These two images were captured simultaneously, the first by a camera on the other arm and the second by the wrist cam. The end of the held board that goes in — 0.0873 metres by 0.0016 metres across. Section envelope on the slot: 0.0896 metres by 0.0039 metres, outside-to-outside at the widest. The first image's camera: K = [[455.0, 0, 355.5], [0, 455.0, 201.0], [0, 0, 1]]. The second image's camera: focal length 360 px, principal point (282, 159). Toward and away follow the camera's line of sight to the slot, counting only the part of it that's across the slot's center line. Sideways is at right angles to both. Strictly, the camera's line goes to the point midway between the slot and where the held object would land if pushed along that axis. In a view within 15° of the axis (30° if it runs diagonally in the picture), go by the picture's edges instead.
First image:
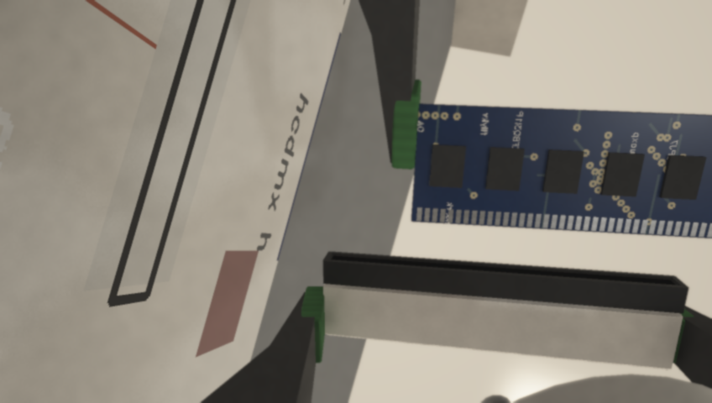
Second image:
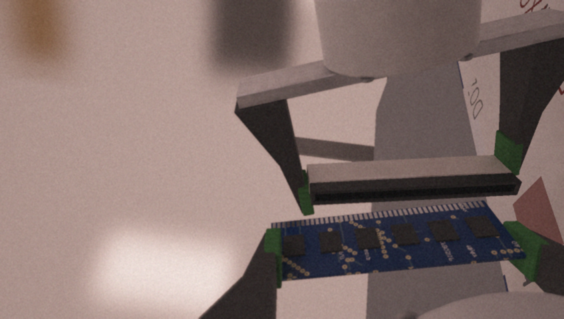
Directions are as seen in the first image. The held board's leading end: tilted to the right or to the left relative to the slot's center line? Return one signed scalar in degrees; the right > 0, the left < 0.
-2

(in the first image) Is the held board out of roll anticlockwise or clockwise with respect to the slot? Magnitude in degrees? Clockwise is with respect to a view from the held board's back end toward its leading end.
Anticlockwise, 6°

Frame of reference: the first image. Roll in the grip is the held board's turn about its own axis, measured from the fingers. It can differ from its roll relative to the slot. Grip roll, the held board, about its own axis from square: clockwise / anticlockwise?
Anticlockwise
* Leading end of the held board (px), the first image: (582, 230)
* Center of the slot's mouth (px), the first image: (492, 268)
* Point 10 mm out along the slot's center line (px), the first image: (495, 233)
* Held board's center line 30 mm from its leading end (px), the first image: (603, 111)
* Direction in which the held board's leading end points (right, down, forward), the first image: [-0.03, 0.96, 0.27]
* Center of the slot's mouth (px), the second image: (415, 193)
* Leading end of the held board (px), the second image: (375, 212)
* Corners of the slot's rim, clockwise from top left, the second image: (315, 195), (516, 185), (514, 192), (315, 202)
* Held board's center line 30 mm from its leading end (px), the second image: (394, 269)
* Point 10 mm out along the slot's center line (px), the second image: (423, 207)
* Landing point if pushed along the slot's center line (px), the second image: (368, 195)
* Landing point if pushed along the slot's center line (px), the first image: (576, 274)
